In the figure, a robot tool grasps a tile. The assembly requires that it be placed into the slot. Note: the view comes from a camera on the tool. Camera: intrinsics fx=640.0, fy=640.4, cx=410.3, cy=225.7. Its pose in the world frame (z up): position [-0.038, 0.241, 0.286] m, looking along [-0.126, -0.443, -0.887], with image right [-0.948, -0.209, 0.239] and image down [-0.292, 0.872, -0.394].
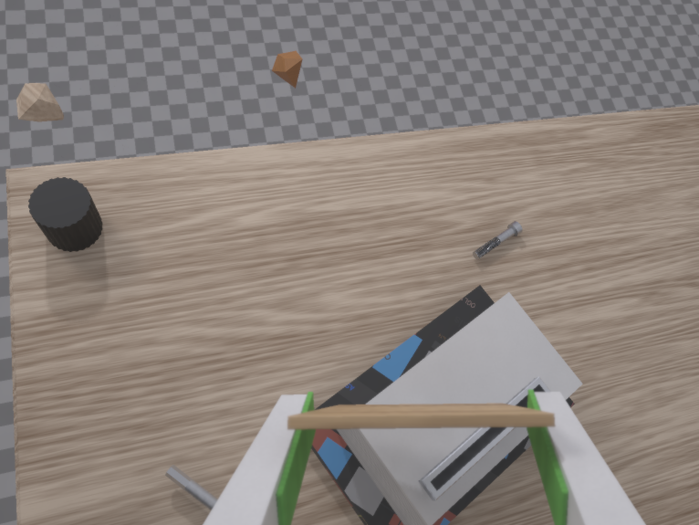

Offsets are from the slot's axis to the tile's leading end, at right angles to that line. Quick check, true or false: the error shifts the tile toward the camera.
True
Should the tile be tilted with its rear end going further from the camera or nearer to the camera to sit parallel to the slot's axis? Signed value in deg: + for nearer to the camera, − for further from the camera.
-17
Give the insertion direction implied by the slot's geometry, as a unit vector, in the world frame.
[0.00, 0.00, -1.00]
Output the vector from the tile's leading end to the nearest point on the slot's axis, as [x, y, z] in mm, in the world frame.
[-33.4, -0.3, 0.0]
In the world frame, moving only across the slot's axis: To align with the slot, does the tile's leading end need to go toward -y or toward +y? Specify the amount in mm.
0 mm
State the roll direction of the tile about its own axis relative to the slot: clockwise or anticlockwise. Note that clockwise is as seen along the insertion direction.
Clockwise
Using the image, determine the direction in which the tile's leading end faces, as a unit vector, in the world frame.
[-0.21, -0.22, -0.95]
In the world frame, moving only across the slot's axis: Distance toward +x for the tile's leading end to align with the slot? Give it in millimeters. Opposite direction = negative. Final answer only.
-33
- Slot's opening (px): (490, 434)
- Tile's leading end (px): (420, 408)
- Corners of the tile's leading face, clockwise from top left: (339, 404), (502, 403), (502, 411), (339, 412)
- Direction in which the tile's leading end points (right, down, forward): [0.01, 0.24, 0.97]
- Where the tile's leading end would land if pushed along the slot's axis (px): (410, 413)
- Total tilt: 18 degrees
